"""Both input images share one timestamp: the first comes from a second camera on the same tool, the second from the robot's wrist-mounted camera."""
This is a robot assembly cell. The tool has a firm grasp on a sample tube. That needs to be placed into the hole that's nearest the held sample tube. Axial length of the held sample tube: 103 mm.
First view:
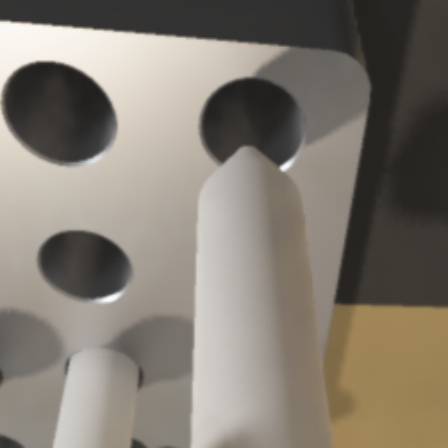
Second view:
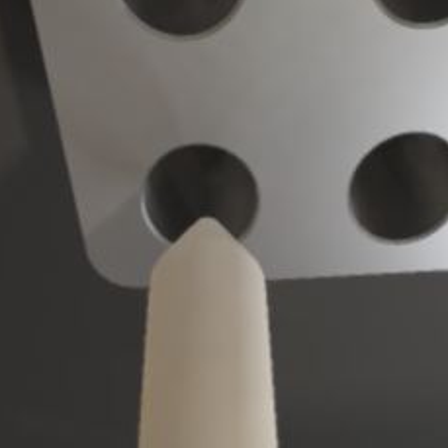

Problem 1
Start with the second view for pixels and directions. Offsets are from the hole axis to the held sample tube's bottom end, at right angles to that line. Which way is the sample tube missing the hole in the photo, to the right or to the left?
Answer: It's missing it to the right.

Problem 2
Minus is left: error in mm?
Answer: 0.9 mm
